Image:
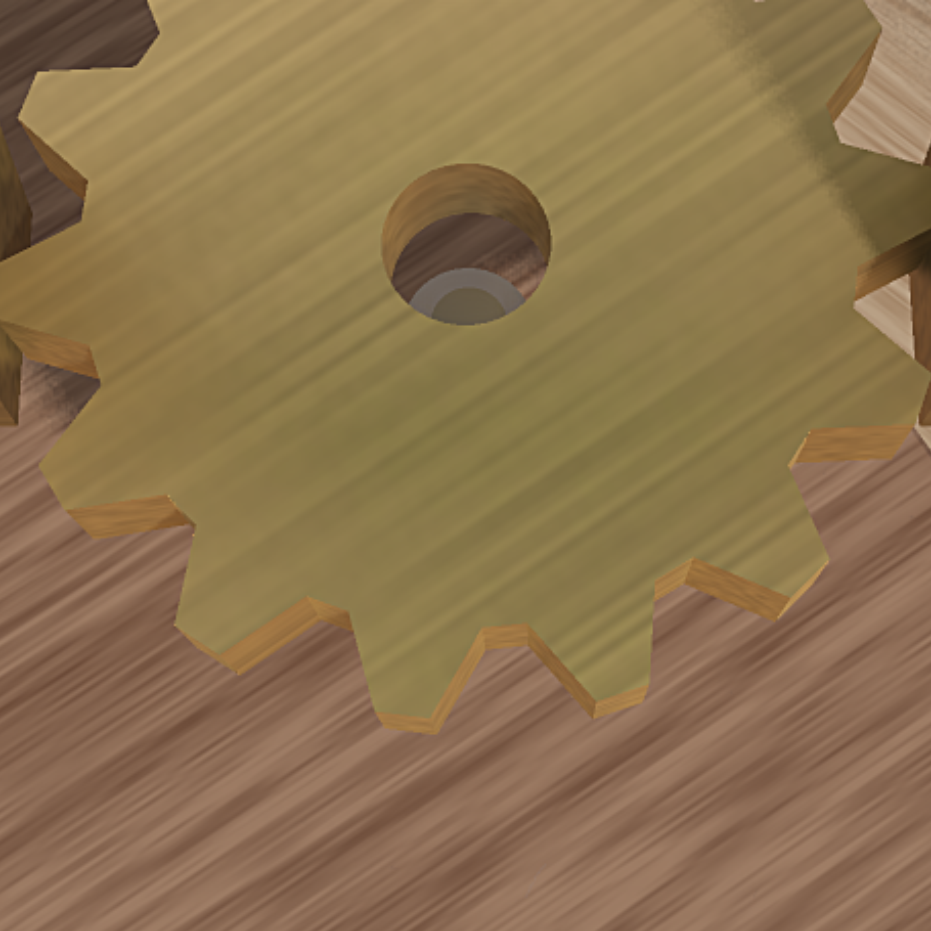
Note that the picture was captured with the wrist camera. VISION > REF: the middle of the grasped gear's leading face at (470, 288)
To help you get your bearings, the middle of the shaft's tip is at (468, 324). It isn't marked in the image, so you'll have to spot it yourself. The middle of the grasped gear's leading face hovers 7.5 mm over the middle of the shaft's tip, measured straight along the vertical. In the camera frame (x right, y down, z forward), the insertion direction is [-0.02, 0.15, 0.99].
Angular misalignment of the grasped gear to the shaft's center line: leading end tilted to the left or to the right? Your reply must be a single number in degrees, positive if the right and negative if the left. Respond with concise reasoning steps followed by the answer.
Leading end at (470, 288)
10 mm back along its center line: (465, 232)
If it were straight, that would be at (473, 239)
The difference has a component of 8.7 px to the left
At about 17.1 px/mm, that's 8.7 / 17.1 = 0.5 mm
Its top leans asin(0.5 / 10) = 3° that way, so its leading end points to the right
Answer: 3
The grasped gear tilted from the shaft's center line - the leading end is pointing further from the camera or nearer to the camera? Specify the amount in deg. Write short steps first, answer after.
If it were straight, the grasped gear would be seen about 17° from end-on
It's seen about 19° from end-on
Its top leans 19 - 17 = 2° further from the camera, so its leading end points nearer to the camera
Answer: Nearer, 2°
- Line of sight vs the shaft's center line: 16°
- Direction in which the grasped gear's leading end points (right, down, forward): [0.03, 0.18, 0.98]
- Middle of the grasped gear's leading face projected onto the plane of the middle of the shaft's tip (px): (468, 321)
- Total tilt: 4°
